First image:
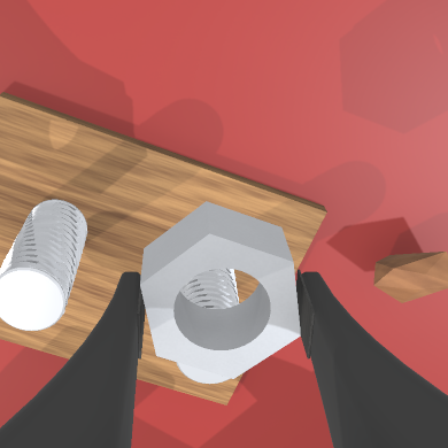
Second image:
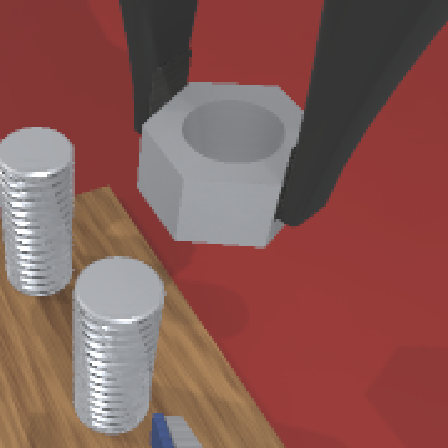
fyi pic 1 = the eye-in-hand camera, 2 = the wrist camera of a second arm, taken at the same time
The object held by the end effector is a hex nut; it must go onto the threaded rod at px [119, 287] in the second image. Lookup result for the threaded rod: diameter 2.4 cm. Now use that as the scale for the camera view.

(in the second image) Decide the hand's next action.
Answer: Move the hex nut 23 mm left and 29 mm toward the camera. Then slide it straight on.
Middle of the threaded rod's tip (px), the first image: (210, 356)
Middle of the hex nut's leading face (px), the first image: (217, 272)
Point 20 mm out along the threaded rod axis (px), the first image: (213, 397)
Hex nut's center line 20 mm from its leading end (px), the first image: (222, 309)
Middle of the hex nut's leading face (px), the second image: (220, 193)
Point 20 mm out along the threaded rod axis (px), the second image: (123, 231)
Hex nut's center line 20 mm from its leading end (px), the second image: (232, 131)
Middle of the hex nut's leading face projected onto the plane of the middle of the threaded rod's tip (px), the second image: (215, 220)
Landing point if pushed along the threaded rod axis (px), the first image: (216, 256)

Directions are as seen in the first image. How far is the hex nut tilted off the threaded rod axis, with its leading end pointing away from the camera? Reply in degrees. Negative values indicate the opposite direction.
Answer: 0
